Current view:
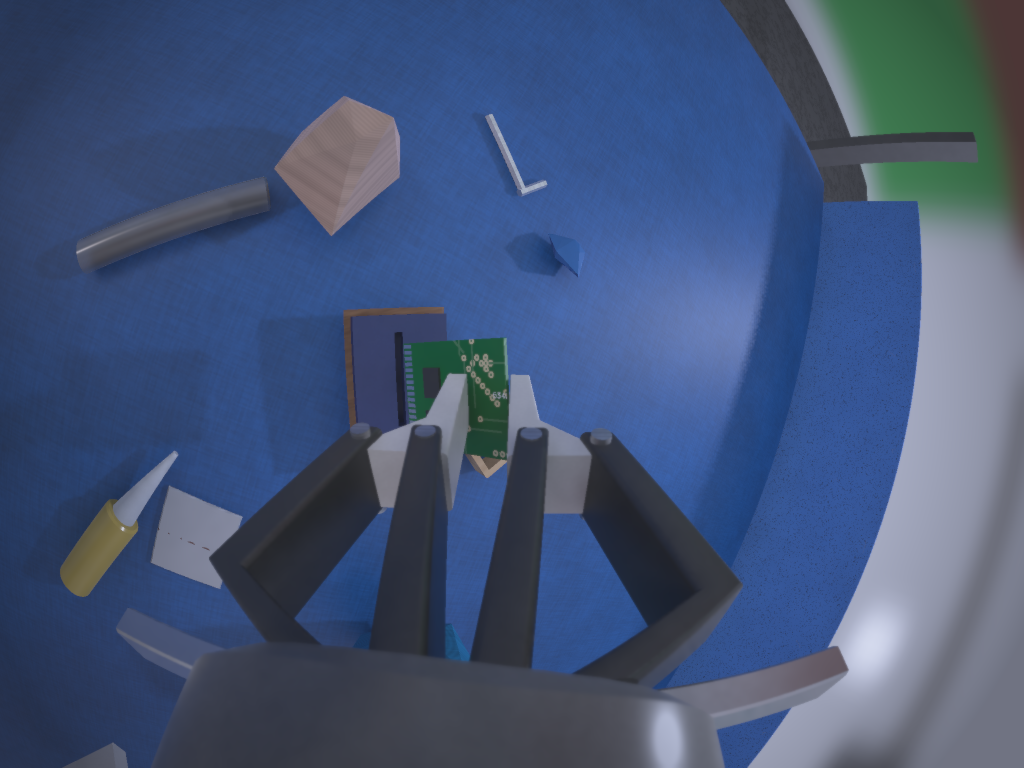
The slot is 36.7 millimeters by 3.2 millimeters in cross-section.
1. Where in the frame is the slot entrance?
[400, 379]
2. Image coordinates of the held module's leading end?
[408, 394]
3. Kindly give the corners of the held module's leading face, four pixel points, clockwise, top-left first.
[403, 343], [406, 343], [414, 443], [411, 444]
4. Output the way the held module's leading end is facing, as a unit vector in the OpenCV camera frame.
[-0.82, -0.03, 0.57]
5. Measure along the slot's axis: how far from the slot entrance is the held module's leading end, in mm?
Can't tell exactly when looking along the axis: probably 5 to 22 mm. A side view would help.
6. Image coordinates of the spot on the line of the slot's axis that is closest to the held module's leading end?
[408, 387]
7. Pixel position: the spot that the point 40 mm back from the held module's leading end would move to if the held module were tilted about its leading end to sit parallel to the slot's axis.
[437, 422]
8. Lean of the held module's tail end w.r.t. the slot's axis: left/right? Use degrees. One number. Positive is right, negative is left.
31
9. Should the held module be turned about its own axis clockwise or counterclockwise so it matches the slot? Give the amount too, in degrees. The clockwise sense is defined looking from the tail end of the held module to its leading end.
0 degrees
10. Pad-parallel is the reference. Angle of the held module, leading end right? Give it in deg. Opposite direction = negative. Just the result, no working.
-56
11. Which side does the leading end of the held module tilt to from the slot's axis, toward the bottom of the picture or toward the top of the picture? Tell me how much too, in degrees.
down, 4 degrees
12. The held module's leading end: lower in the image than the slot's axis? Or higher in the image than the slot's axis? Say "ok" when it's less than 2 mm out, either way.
lower
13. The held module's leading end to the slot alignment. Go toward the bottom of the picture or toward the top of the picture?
up
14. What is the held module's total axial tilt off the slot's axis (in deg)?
31 degrees
